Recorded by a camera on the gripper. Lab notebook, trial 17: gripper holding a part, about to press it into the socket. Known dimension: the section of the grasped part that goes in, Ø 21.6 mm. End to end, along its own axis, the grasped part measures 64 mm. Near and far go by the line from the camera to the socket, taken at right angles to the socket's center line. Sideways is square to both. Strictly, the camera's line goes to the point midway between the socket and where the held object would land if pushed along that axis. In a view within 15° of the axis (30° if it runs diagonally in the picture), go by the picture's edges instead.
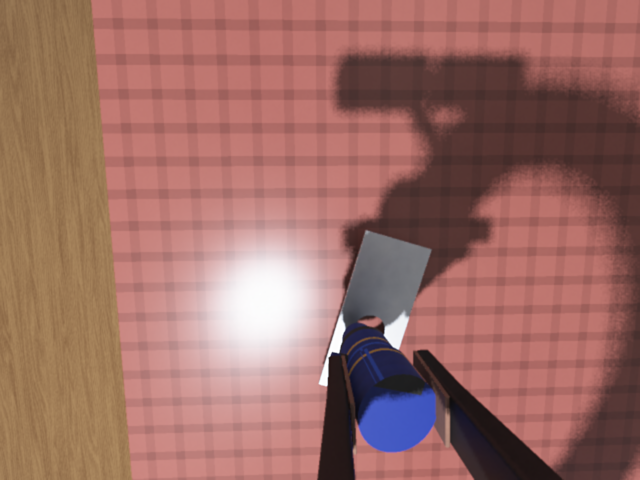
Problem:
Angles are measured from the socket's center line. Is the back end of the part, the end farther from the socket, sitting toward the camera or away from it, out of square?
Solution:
Away from it
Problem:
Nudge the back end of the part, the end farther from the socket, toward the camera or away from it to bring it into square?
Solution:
Toward the camera
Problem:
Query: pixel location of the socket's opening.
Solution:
[369, 330]
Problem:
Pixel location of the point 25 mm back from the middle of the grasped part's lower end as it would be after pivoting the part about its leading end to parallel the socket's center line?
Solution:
[364, 359]
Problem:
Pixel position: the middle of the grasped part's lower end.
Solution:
[356, 337]
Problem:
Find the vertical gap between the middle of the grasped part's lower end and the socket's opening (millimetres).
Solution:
10.0
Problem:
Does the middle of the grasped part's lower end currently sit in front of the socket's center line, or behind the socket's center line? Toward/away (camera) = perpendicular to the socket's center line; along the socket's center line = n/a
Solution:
In front
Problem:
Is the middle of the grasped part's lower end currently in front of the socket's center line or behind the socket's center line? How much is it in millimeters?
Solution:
4.6 mm in front
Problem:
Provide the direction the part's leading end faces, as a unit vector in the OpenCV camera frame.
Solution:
[-0.13, -0.09, 0.99]
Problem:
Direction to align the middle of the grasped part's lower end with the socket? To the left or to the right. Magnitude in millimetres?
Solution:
10.1 mm right
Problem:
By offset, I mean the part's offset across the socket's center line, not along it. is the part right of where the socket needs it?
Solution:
no
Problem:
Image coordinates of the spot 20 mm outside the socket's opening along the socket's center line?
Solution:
[376, 345]
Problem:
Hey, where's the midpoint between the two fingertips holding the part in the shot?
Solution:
[379, 372]
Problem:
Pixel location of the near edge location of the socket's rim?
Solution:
[363, 316]
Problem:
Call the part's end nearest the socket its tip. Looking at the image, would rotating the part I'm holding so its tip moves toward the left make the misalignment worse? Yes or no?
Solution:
Yes
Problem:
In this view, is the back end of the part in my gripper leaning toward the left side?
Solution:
No
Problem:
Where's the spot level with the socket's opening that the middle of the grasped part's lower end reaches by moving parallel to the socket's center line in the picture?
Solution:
[354, 330]
